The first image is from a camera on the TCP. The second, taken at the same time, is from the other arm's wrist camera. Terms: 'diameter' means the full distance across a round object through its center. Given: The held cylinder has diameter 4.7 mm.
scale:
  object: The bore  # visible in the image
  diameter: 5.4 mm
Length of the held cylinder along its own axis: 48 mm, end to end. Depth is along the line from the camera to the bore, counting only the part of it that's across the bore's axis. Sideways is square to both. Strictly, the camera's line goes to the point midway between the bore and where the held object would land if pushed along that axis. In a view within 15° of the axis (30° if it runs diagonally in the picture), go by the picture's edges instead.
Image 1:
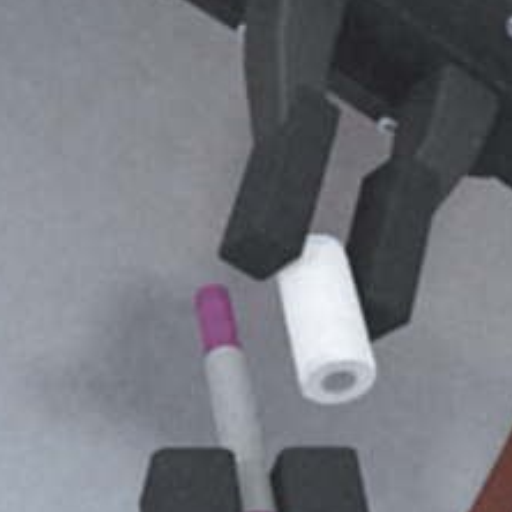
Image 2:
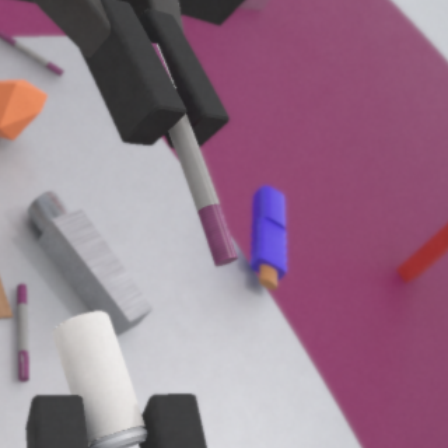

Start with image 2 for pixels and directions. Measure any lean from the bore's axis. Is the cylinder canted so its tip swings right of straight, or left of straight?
Left
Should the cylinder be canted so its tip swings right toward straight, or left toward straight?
Right
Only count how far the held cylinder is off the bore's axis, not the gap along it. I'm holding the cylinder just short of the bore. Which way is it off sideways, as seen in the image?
Right.
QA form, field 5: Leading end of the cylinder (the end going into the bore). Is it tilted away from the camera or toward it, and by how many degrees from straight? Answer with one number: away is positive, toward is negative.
4°
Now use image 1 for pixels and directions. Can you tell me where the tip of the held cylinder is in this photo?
(211, 297)
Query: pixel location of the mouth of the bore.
(339, 382)
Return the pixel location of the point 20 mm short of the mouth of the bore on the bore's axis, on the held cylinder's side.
(365, 501)
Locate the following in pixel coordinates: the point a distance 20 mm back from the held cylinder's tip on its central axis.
(235, 417)
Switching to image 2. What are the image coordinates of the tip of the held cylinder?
(226, 261)
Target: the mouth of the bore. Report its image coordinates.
(79, 323)
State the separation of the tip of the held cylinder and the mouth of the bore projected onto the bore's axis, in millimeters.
2
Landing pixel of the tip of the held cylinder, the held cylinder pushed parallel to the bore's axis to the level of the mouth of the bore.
(229, 270)
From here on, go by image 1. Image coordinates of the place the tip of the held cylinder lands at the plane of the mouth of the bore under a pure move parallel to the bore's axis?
(210, 286)
